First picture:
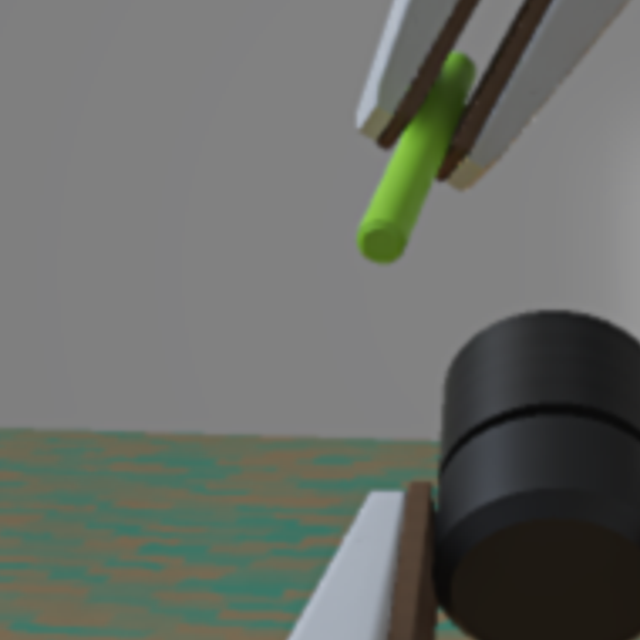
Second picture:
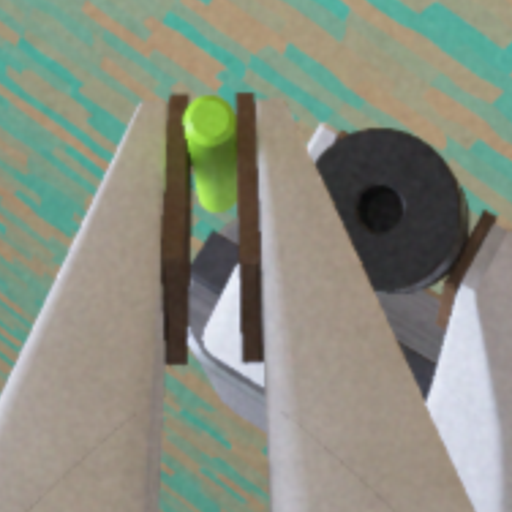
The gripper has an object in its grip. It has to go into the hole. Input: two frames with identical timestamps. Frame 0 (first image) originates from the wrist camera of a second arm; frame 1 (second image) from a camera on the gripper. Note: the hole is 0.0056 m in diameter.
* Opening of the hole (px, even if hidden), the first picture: (553, 393)
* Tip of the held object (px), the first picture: (379, 245)
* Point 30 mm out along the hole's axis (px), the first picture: (551, 200)
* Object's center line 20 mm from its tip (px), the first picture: (419, 155)
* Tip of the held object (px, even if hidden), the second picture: (218, 193)
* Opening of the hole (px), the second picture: (379, 208)
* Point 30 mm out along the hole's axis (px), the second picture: (349, 188)
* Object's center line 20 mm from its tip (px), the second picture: (214, 163)
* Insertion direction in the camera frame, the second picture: [0.21, 0.26, 0.94]
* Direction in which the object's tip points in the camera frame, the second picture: [0.02, 0.34, 0.94]
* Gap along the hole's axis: 12.3 mm
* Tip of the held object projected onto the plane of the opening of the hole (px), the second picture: (238, 201)
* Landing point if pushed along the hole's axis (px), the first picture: (369, 329)
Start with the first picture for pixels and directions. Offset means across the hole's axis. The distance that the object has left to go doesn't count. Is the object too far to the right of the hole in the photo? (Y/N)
N
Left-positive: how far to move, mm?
-16.2 mm
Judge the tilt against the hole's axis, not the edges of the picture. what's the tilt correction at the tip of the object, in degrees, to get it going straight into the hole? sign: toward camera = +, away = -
-8°
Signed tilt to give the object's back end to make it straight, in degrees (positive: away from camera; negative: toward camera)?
-8°
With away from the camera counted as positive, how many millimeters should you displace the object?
6.3 mm
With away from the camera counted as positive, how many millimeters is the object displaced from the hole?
-6.3 mm
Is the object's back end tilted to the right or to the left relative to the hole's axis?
Right
